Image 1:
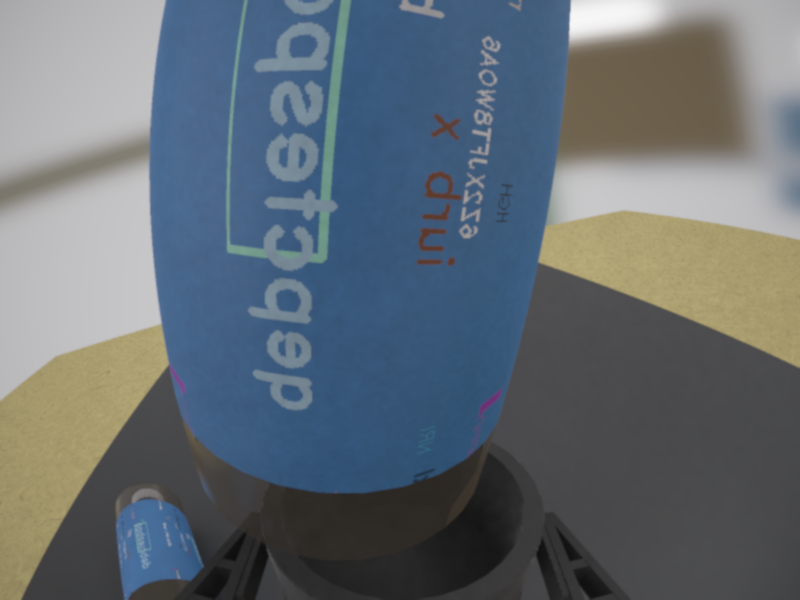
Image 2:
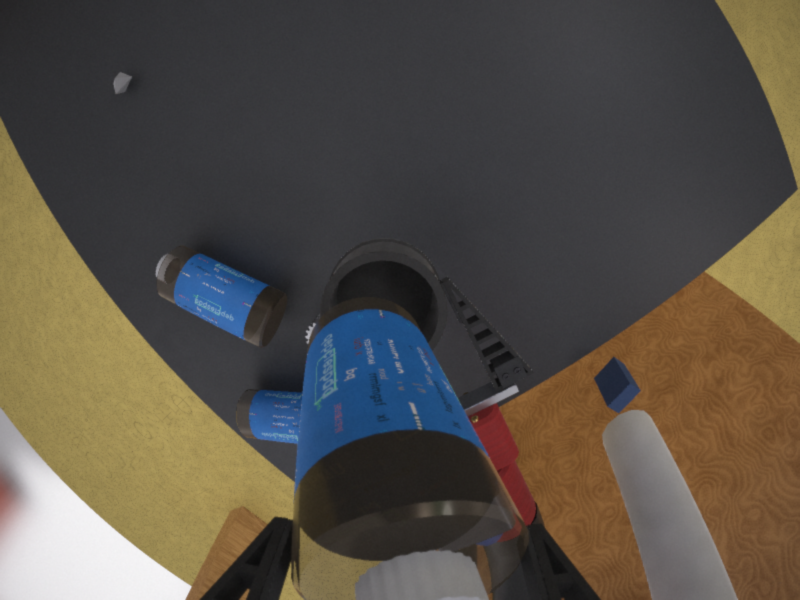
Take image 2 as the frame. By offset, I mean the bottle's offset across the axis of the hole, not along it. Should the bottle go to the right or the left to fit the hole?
It should go to the right.

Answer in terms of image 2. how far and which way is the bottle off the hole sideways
7.5 mm left

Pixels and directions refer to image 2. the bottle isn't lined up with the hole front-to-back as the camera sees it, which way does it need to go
forward, toward the camera

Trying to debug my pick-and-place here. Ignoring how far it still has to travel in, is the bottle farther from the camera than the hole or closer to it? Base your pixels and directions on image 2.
Farther

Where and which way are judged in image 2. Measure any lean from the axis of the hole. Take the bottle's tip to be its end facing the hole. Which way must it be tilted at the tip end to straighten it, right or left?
right
